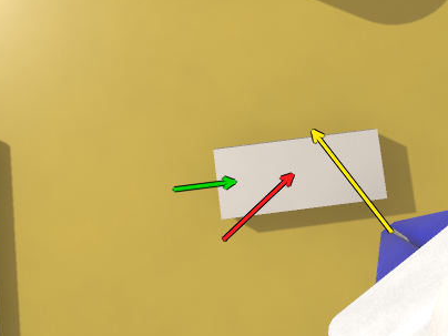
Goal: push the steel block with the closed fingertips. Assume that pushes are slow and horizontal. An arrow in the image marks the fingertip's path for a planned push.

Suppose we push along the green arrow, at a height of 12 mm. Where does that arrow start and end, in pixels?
From [174, 189] to [233, 181]

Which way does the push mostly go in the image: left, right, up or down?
right

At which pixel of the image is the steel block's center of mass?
[298, 172]

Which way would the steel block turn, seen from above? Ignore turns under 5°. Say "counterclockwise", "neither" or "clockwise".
neither
